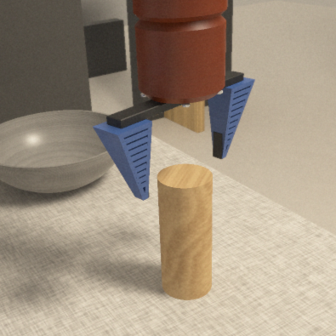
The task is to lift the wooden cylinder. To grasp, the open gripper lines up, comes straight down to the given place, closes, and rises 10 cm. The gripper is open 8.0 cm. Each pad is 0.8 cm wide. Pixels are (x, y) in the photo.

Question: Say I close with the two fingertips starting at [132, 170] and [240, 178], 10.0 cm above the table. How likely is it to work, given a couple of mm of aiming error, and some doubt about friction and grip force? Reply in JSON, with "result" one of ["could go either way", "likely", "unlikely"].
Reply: {"result": "could go either way"}
